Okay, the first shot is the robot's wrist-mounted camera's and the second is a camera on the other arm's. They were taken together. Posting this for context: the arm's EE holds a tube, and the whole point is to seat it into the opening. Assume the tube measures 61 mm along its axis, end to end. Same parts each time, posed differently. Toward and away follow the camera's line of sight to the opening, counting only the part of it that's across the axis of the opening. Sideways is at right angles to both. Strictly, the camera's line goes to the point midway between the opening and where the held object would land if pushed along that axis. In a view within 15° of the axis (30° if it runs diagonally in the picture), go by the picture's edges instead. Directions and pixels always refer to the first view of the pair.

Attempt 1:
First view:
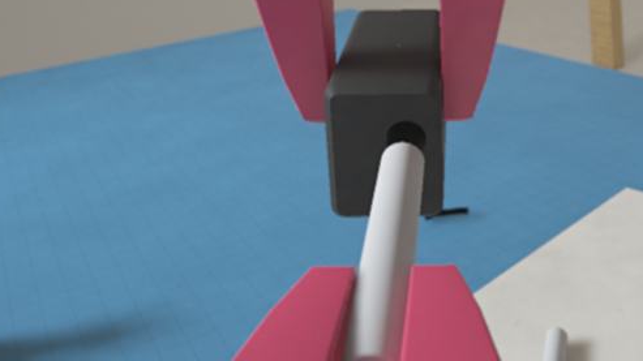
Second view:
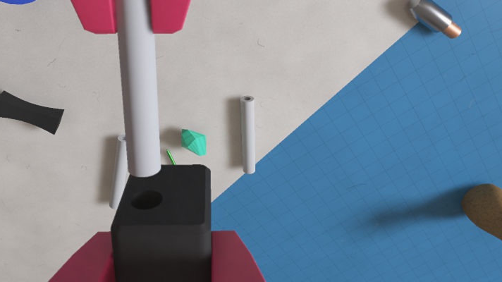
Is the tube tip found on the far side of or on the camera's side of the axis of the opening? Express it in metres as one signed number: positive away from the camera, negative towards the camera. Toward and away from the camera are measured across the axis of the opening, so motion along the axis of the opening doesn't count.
0.0000
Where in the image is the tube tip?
(403, 162)
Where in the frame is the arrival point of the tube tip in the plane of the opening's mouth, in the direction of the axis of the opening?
(406, 139)

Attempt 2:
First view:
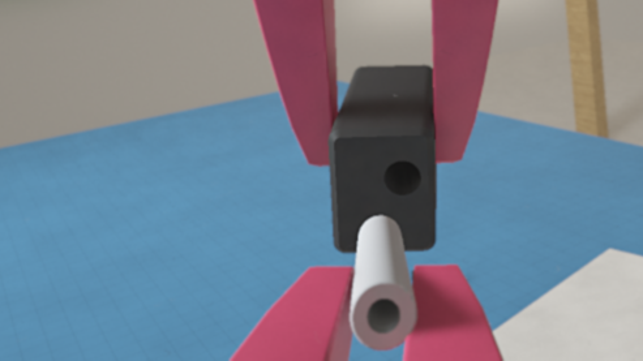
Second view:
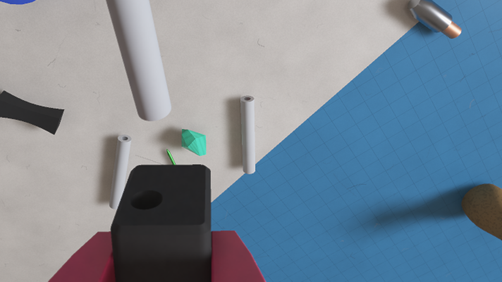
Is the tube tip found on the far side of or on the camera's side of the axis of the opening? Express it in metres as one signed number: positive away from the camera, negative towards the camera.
0.0014
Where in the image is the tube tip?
(380, 237)
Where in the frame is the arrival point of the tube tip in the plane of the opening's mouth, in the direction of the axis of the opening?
(388, 181)

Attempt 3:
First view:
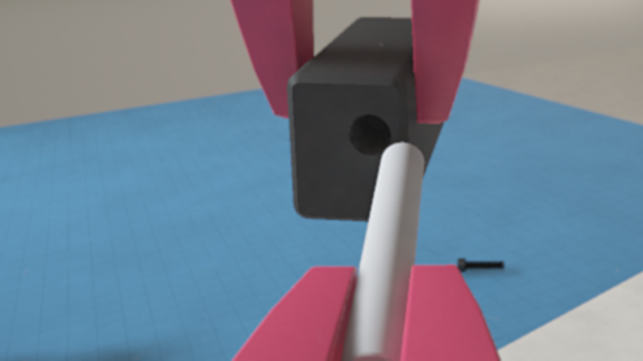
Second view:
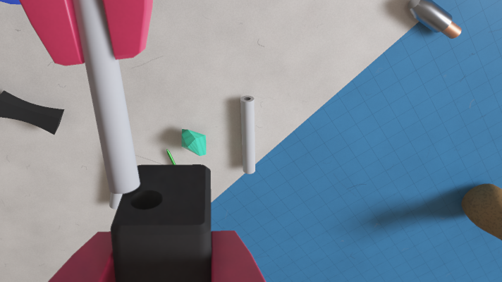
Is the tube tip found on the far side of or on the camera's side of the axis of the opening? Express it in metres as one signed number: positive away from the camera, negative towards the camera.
0.0014
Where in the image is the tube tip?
(403, 162)
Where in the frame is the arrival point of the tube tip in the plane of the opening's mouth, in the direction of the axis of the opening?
(403, 160)

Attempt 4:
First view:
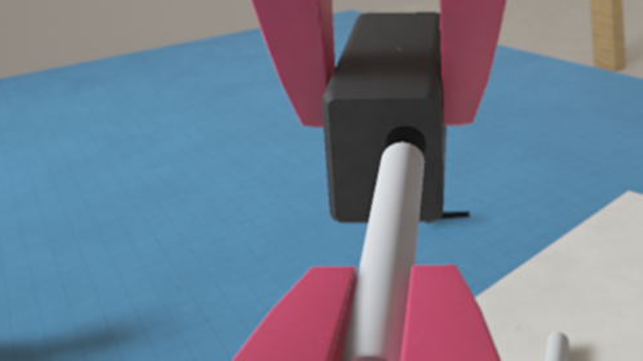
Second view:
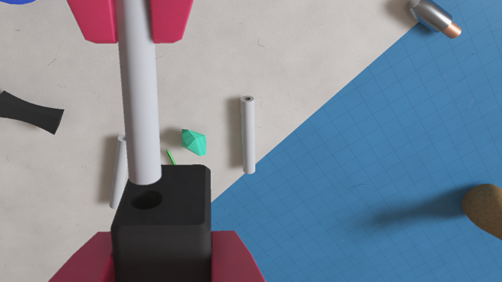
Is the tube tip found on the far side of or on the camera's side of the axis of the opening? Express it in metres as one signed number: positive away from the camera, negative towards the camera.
0.0000
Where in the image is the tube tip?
(403, 162)
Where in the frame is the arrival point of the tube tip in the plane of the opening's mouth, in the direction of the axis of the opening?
(405, 144)
